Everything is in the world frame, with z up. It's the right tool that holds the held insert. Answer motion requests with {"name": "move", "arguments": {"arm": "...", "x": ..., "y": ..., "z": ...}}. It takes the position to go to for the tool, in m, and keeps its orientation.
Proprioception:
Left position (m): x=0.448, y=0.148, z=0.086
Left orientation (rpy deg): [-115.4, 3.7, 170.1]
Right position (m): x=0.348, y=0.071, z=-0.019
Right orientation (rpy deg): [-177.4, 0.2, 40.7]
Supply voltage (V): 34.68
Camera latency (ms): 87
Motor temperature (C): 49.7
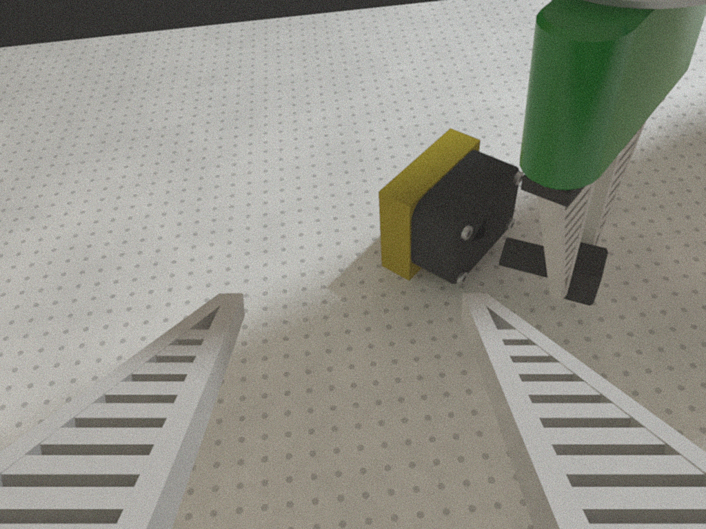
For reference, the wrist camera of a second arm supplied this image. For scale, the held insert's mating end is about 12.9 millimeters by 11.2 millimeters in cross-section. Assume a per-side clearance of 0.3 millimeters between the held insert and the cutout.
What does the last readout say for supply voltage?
34.68 V
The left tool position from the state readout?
x=0.448, y=0.148, z=0.086
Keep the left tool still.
{"name": "move", "arguments": {"arm": "left", "x": 0.448, "y": 0.148, "z": 0.086}}
